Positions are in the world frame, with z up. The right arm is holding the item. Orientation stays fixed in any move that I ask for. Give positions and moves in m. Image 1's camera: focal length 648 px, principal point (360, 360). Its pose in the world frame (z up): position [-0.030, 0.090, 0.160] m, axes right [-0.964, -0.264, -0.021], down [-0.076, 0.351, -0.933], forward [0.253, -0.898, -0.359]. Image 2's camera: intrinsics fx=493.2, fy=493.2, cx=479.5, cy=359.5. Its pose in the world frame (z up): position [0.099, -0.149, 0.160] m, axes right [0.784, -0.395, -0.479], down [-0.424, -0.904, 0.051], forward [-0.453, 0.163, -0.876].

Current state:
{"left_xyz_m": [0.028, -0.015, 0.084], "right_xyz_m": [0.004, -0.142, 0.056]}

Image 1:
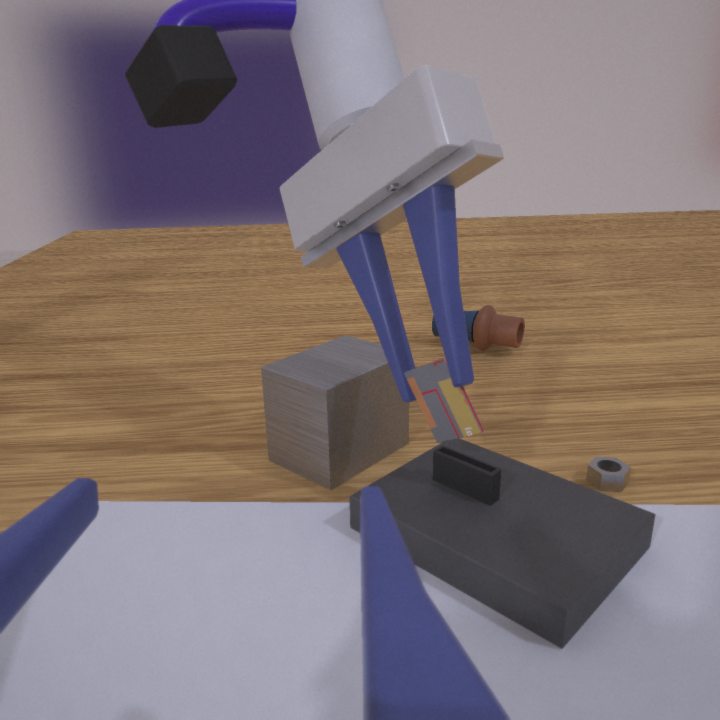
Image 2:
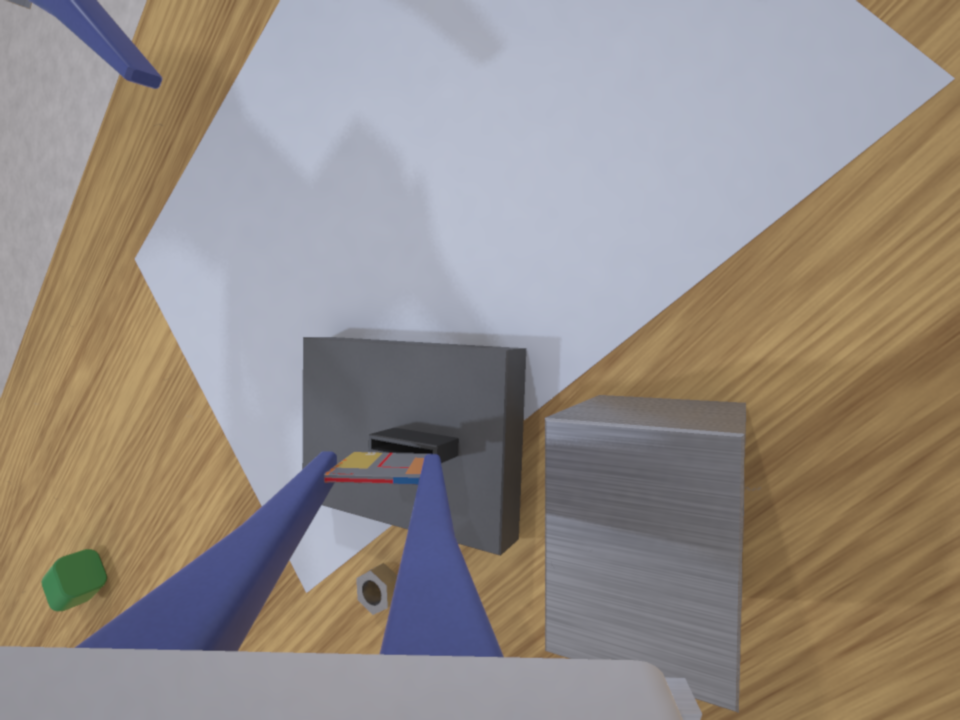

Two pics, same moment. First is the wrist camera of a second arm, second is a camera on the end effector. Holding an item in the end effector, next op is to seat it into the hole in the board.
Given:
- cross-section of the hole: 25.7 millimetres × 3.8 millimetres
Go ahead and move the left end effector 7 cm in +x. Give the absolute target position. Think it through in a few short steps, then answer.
Now at [0.028, -0.015, 0.084]
Move by [0.070, 0.000, 0.000]
x: 0.028 + 0.070 = 0.098
y: -0.015 + 0.000 = -0.015
z: 0.084 + 0.000 = 0.084
=> [0.098, -0.015, 0.084]
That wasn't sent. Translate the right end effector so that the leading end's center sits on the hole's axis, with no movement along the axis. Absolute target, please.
[0.001, -0.141, 0.056]
